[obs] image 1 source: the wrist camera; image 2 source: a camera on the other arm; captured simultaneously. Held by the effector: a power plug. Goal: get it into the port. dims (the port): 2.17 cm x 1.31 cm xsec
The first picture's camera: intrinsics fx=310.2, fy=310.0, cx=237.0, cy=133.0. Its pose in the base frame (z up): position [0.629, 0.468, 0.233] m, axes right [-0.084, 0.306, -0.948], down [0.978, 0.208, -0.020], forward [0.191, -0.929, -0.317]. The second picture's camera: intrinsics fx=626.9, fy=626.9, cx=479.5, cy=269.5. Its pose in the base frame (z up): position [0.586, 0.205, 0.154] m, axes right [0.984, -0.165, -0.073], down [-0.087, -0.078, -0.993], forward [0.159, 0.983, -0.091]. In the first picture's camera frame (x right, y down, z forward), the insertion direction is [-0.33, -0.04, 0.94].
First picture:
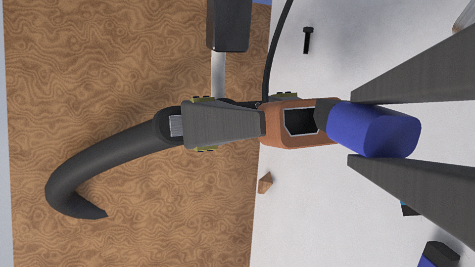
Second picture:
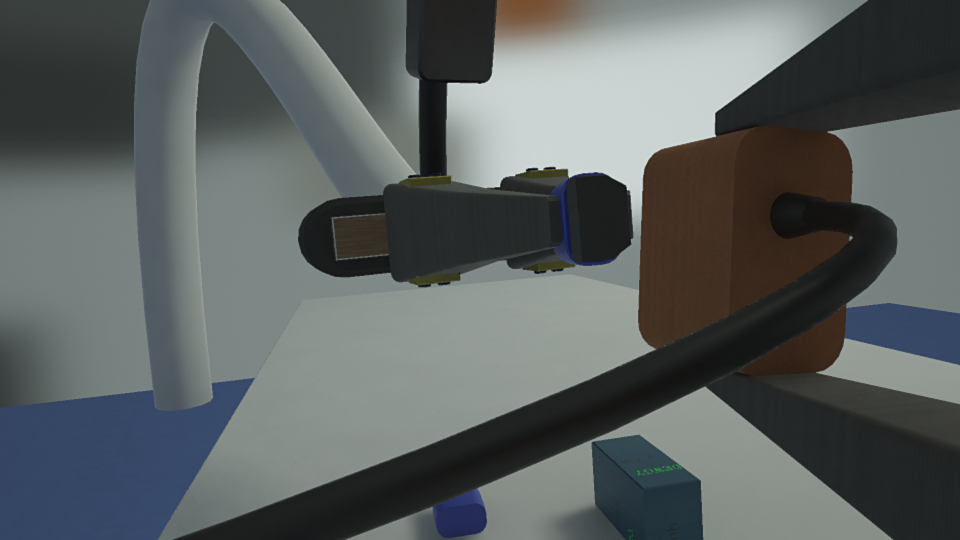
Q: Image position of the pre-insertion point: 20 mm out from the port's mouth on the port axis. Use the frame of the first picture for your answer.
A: [326, 121]

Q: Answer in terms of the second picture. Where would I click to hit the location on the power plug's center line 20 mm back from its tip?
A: [585, 220]

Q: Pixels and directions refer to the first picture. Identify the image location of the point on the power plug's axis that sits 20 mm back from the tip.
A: [367, 127]

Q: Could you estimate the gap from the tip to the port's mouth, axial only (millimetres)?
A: 27.8

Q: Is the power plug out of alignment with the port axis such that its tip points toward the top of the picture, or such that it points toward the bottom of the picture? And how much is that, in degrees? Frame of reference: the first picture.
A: 15 degrees up

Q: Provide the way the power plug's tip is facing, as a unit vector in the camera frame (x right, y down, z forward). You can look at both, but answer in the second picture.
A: [0.07, 0.04, -1.00]

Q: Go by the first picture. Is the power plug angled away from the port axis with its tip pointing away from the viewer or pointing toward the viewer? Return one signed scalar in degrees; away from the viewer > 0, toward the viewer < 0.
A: -1

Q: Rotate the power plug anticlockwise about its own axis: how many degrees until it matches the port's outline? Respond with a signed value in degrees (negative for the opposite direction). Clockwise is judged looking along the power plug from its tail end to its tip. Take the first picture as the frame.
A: 7

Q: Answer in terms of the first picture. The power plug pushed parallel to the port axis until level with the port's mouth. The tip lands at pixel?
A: [300, 115]

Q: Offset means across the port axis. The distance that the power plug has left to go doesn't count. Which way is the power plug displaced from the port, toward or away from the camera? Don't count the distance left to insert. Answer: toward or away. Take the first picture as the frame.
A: toward

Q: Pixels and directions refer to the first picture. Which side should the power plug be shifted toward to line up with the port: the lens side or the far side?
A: the far side

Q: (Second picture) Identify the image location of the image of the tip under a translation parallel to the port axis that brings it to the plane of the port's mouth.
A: [672, 212]

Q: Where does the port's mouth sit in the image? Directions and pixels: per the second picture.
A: [685, 220]

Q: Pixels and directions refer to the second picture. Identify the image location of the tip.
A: [604, 217]

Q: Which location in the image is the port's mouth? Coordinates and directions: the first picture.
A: [303, 121]

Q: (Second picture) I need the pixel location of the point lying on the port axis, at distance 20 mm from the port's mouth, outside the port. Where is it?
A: [632, 222]

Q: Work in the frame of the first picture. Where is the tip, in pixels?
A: [334, 114]
